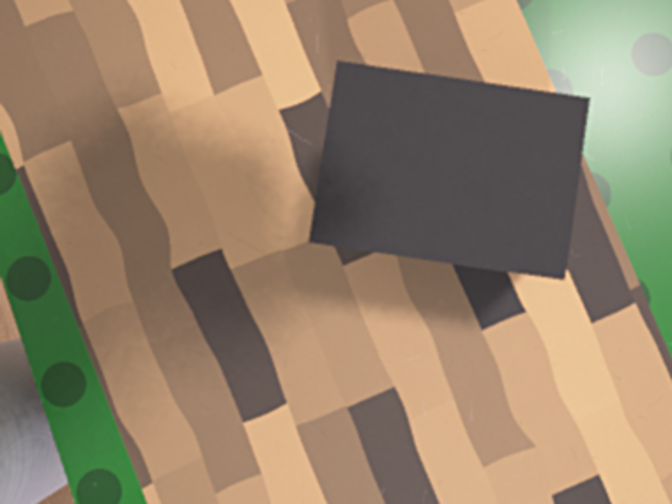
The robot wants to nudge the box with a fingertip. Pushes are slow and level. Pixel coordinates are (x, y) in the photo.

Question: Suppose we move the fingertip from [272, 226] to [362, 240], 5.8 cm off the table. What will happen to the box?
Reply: It slides, and turns counterclockwise by about 20° (seen from above).
